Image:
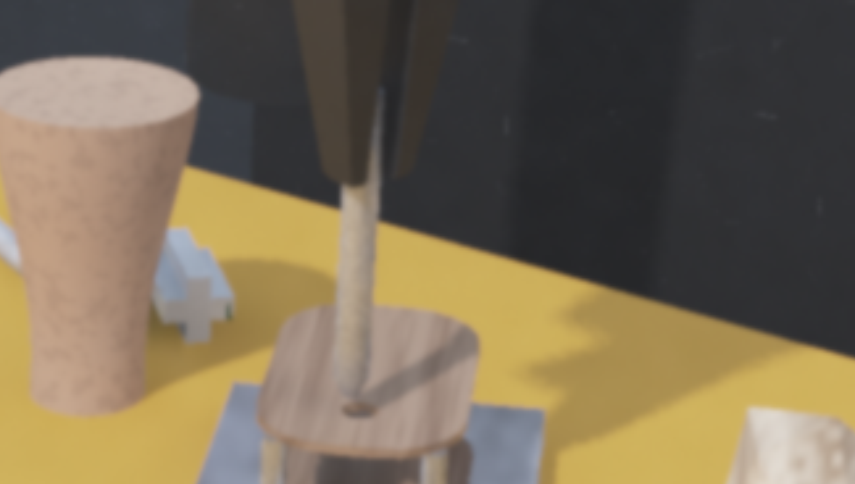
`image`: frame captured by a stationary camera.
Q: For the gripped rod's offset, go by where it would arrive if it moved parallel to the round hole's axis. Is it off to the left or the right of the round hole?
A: left
